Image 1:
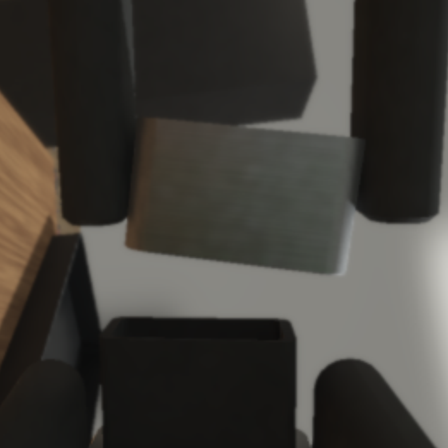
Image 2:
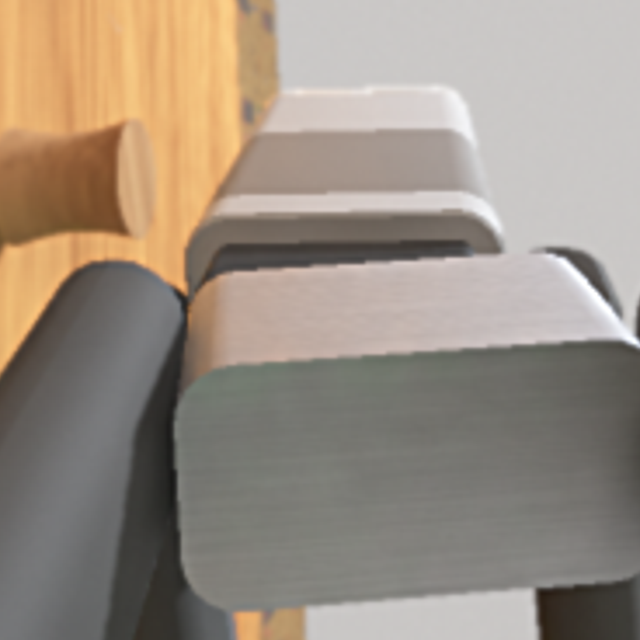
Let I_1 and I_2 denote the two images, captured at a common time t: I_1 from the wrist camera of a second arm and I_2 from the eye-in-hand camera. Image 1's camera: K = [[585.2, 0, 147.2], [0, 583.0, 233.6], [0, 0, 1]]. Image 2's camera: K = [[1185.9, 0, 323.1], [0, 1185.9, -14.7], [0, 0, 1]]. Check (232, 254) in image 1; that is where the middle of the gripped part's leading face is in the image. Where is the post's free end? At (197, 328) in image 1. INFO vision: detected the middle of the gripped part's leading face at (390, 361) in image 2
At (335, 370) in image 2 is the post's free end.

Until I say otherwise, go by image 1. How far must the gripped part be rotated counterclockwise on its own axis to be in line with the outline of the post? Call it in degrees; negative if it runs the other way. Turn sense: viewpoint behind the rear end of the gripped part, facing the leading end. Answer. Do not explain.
0
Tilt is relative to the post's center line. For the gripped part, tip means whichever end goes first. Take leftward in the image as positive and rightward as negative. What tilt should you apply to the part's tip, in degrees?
-7°
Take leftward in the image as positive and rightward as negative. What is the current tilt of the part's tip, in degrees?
7°
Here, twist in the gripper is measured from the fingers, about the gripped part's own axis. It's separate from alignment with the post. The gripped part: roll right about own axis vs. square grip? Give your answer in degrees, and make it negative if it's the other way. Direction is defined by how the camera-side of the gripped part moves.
1
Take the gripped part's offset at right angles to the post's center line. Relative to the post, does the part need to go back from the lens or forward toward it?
Forward toward the lens, 6 mm.
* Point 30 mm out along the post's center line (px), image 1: (194, 158)
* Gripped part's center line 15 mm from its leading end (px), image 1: (242, 173)
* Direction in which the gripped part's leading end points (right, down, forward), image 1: [-0.10, 0.99, 0.13]
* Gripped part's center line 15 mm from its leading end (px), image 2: (412, 431)
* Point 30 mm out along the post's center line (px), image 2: (316, 520)
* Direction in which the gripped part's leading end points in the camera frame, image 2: [-0.07, -0.08, 0.99]
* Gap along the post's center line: 0.012 m
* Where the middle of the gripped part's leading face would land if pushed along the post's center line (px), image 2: (391, 314)
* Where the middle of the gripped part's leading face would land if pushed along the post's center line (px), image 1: (232, 319)
